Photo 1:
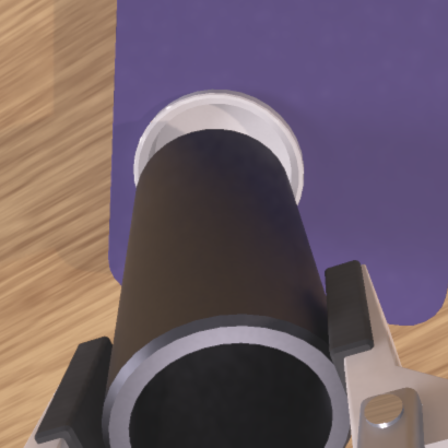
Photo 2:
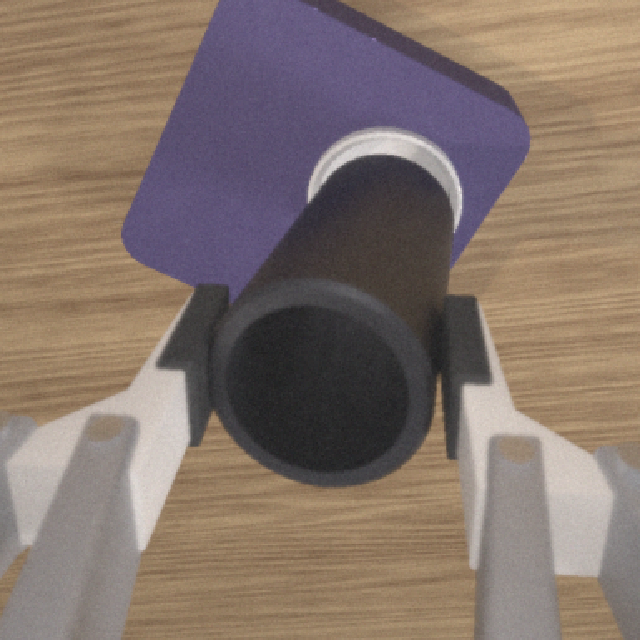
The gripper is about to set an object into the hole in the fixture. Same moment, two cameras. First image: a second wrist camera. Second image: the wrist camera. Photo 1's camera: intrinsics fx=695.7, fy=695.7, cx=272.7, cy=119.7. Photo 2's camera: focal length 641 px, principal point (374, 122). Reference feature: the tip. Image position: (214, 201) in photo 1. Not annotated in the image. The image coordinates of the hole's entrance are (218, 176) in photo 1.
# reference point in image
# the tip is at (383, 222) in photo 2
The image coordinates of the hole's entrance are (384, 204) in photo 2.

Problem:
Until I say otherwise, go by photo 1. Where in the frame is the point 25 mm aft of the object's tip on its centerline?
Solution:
(218, 255)
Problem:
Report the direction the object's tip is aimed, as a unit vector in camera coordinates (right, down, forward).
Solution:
[-0.12, -0.35, 0.93]
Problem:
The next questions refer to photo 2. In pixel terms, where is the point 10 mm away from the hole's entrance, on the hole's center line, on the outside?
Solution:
(383, 222)
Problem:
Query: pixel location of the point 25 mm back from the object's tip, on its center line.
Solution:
(366, 262)
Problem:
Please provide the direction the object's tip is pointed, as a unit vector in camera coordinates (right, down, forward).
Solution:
[0.16, -0.22, 0.96]
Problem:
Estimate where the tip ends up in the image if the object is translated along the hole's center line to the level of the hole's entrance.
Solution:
(384, 199)
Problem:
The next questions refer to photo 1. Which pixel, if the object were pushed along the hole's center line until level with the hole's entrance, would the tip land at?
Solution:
(220, 181)
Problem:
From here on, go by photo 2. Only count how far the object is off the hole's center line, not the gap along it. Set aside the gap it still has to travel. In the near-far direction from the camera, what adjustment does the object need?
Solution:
Move it farther from the camera.
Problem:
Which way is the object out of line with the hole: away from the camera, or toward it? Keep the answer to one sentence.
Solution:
It is out of line toward the camera.
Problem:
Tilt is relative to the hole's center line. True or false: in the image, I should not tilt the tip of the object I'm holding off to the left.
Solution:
False
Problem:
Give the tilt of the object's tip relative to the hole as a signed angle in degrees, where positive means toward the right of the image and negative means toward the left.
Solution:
+7°
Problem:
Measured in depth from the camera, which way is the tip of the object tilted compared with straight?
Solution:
Away from the camera
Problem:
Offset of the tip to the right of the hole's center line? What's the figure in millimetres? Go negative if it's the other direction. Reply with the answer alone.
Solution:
-0.1
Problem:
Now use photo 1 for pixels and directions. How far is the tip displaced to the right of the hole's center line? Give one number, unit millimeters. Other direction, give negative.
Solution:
1.1
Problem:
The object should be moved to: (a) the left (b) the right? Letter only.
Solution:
a
